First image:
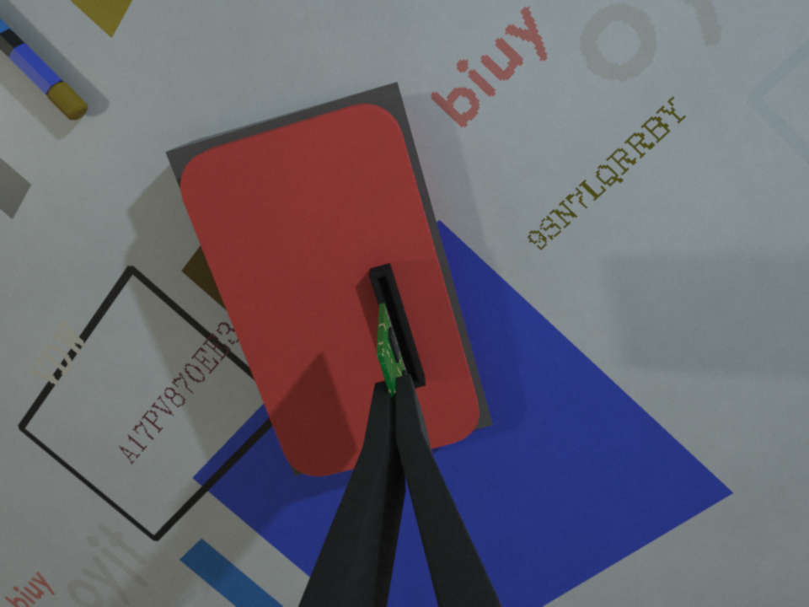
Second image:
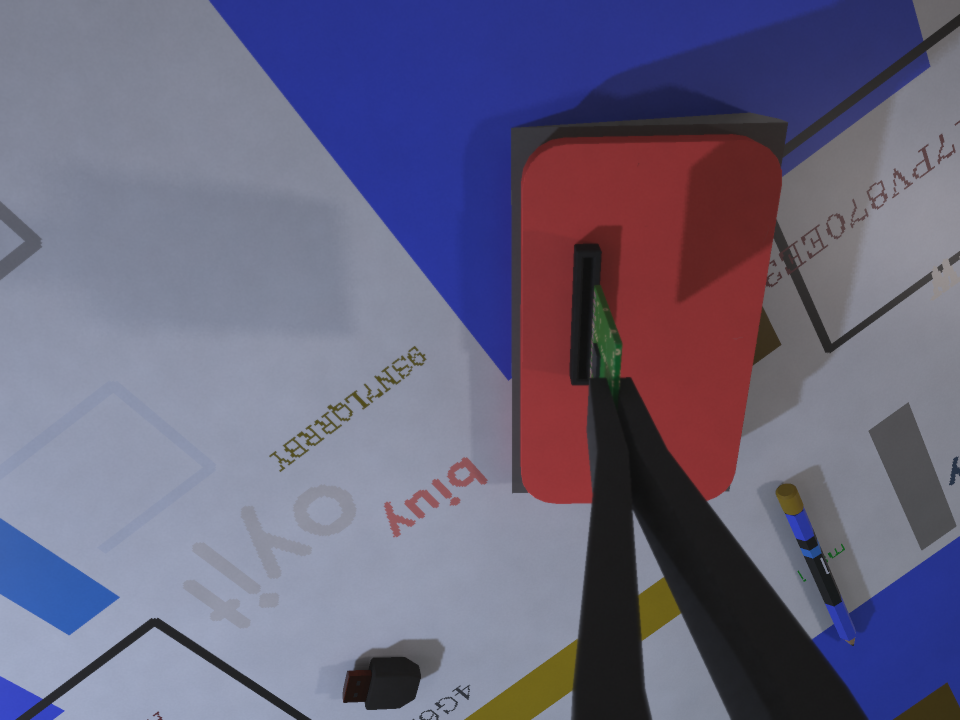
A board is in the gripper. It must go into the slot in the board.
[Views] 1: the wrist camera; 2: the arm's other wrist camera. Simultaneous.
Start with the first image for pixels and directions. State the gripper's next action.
It's lined up and straight, so push it straight in.
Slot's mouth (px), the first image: (398, 332)
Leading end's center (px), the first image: (399, 359)
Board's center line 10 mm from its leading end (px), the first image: (400, 374)
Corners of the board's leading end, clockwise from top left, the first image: (379, 304), (384, 302), (419, 412), (414, 413)
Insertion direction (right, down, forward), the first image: [-0.01, -0.34, 0.94]
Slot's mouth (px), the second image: (586, 321)
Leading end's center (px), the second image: (593, 350)
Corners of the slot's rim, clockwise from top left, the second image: (583, 258), (594, 258), (587, 379), (578, 379)
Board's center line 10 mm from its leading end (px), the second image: (598, 367)
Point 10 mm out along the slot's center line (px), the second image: (590, 335)
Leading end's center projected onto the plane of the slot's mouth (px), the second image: (585, 320)
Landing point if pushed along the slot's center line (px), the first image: (399, 333)
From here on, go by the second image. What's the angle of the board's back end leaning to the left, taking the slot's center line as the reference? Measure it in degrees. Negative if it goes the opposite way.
0
